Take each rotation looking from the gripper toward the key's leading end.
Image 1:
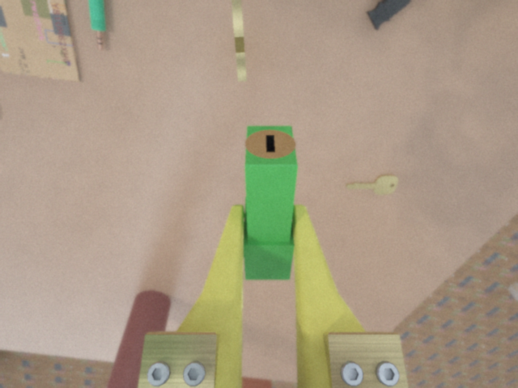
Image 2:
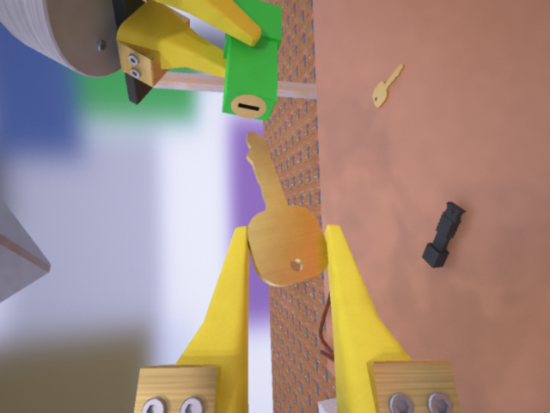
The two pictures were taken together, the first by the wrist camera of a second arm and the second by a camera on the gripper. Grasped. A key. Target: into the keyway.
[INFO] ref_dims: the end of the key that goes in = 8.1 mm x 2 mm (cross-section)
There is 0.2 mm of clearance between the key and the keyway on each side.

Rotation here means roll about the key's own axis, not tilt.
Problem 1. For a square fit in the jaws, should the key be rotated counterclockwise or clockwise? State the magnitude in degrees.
counterclockwise, 14°

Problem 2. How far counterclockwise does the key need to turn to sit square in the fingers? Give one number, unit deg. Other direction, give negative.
14
